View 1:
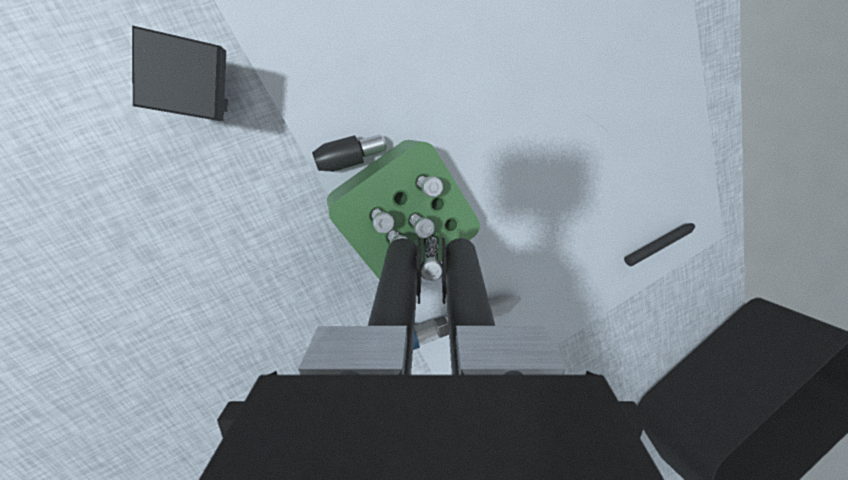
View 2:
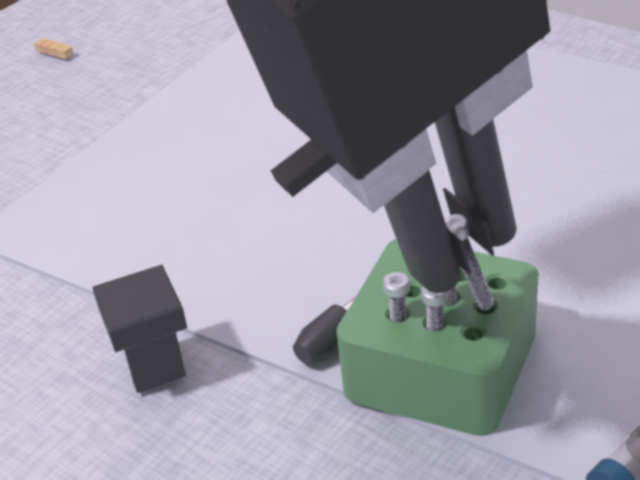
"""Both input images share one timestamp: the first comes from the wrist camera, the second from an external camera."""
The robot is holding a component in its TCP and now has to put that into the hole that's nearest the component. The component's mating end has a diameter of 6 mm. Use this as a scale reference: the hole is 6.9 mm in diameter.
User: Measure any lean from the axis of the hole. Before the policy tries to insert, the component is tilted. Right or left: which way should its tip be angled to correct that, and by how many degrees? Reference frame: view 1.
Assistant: Left, 17 degrees
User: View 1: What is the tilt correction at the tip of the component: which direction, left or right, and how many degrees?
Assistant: Left, 17°
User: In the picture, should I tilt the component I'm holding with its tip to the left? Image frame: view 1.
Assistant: Yes
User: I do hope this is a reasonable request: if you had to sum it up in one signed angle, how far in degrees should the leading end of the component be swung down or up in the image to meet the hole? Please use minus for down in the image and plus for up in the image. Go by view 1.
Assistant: +2°
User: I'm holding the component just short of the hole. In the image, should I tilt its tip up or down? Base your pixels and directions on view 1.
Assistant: Up
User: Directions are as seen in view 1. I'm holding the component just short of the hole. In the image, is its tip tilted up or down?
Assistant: Down
